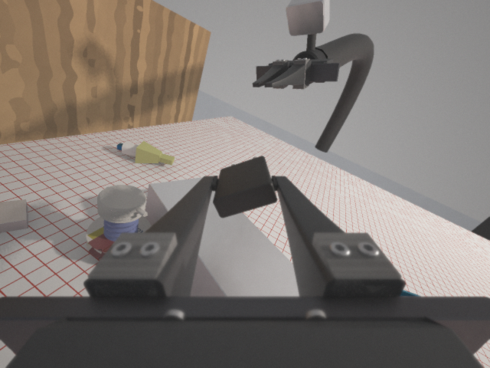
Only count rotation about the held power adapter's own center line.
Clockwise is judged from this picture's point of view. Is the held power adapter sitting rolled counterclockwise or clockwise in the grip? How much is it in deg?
19° counterclockwise
